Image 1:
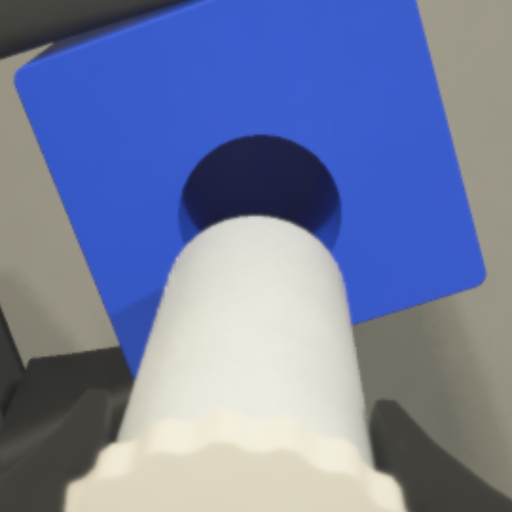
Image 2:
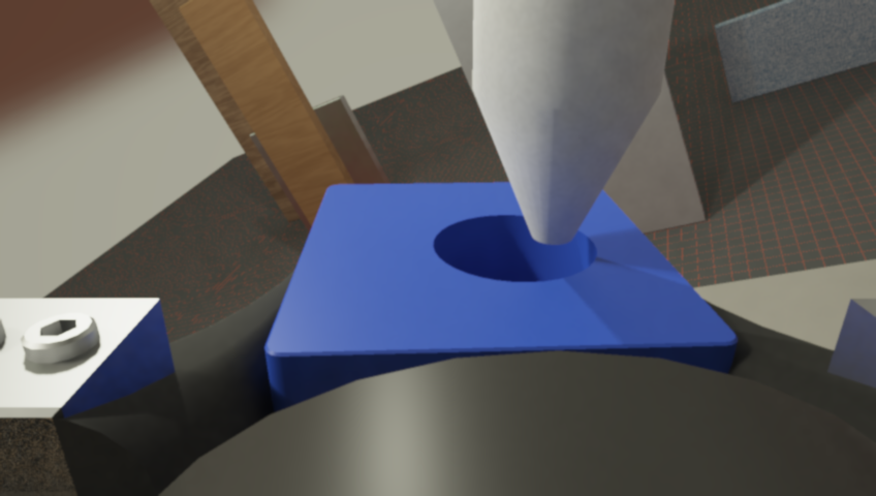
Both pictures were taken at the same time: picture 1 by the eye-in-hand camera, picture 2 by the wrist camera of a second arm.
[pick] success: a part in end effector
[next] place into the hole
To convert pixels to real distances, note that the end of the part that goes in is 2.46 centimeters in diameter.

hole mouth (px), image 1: (259,216)
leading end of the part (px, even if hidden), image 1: (258,256)
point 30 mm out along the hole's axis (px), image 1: (264,278)
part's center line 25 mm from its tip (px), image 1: (254,311)
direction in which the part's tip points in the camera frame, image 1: [0.06, -0.38, 0.92]
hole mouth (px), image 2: (513,244)
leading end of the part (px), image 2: (552,235)
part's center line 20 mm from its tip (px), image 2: (562,103)
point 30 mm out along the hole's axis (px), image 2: (526,41)
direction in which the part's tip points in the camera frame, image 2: [0.02, 0.89, 0.45]
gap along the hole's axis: 2.2 mm
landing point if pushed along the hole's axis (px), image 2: (551,249)
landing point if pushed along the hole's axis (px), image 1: (258,252)
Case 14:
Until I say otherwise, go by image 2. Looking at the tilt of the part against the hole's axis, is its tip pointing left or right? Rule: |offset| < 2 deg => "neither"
neither
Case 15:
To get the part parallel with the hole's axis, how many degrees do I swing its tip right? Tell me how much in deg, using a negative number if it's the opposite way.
-1
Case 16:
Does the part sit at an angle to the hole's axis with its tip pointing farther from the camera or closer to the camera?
farther
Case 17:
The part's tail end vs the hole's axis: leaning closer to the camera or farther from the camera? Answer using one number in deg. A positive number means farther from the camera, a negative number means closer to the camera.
-2
